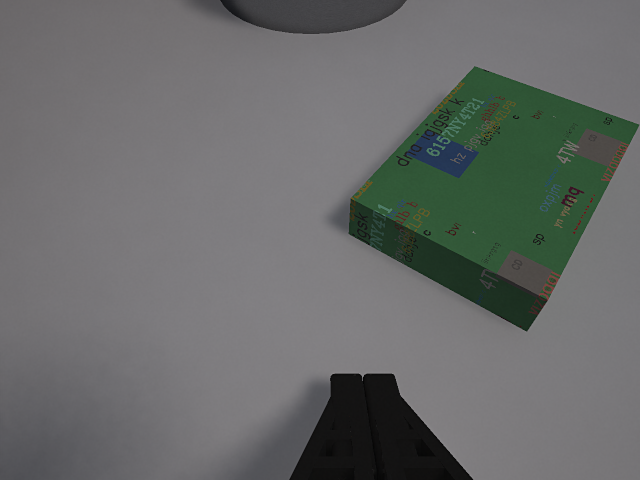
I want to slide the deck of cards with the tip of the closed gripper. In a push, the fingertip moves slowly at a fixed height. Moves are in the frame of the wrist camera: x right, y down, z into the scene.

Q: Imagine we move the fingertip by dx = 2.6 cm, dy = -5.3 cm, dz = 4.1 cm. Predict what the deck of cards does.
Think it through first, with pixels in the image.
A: The push goes from [362, 397] to [426, 213].
In the image, it goes mostly up.
The center of mass is at [496, 178].
The push's line passes left of the center of mass.
Pushing up, left of the center of mass, turns it clockwise.
Answer: It slides, and turns clockwise by about 10° (seen from above).
